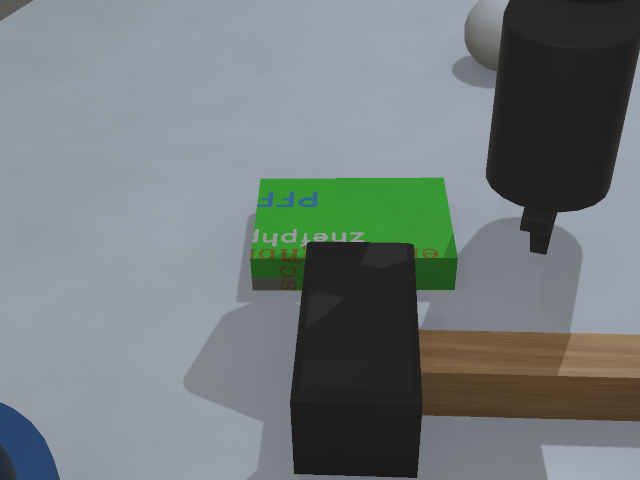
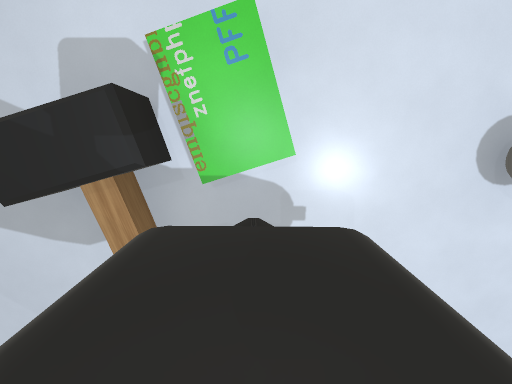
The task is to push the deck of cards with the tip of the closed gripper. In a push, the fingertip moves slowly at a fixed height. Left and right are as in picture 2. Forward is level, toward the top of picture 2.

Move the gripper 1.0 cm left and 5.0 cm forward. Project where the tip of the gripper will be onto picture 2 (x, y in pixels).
(238, 152)

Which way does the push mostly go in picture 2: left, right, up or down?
up

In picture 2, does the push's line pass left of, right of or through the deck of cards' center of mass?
Through it

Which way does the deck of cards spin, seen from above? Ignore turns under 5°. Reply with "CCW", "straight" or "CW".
straight

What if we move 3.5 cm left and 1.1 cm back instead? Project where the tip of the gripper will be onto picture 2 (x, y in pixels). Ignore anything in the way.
(207, 235)
